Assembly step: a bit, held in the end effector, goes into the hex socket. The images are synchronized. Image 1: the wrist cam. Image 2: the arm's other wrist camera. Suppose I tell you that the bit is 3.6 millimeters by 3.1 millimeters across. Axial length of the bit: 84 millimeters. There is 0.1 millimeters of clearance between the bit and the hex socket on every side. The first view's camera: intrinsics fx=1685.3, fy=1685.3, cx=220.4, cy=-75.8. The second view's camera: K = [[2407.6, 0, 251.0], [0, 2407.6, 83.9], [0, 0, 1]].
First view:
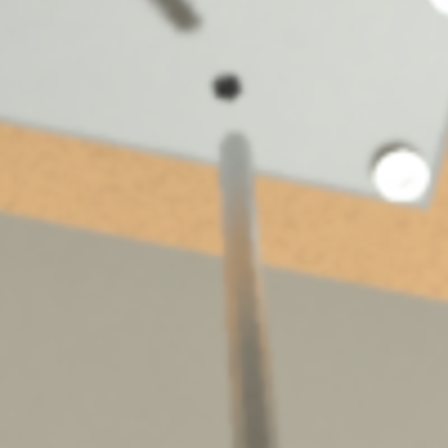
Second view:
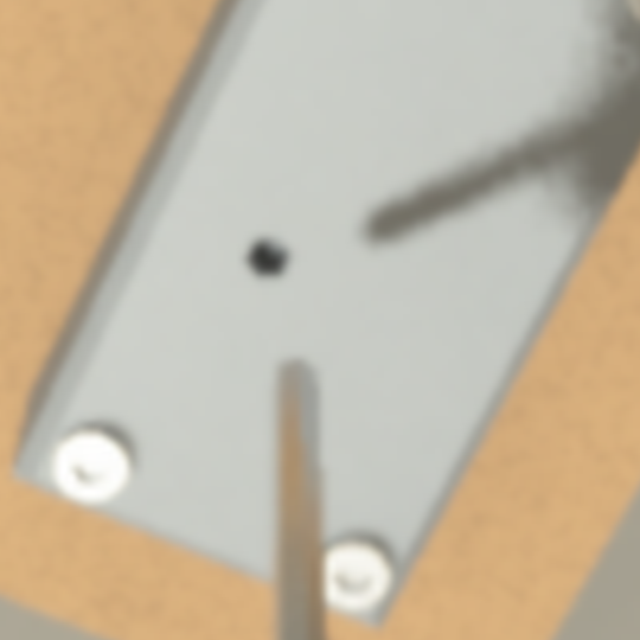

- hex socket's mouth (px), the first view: (226, 87)
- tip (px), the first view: (234, 145)
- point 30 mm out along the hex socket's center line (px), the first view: (230, 199)
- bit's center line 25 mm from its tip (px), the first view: (242, 257)
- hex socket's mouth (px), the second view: (268, 258)
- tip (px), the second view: (295, 376)
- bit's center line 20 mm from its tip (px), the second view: (297, 503)
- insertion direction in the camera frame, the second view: [0.00, -0.30, 0.95]
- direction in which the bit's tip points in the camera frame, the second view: [0.01, -0.31, 0.95]
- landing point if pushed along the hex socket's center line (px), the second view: (292, 270)
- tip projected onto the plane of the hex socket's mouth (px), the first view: (231, 70)

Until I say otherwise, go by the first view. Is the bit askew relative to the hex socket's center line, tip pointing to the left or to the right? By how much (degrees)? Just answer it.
1° left

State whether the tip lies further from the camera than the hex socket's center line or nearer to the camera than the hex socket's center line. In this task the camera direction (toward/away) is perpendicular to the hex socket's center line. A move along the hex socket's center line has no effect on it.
nearer

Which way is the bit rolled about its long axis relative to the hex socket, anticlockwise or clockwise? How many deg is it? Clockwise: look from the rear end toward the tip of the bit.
Can't tell exactly from this view: probably between 6° clockwise and 30° anticlockwise. A closer look or another angle would help.

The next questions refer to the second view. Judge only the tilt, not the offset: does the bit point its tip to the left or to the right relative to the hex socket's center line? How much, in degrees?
0°
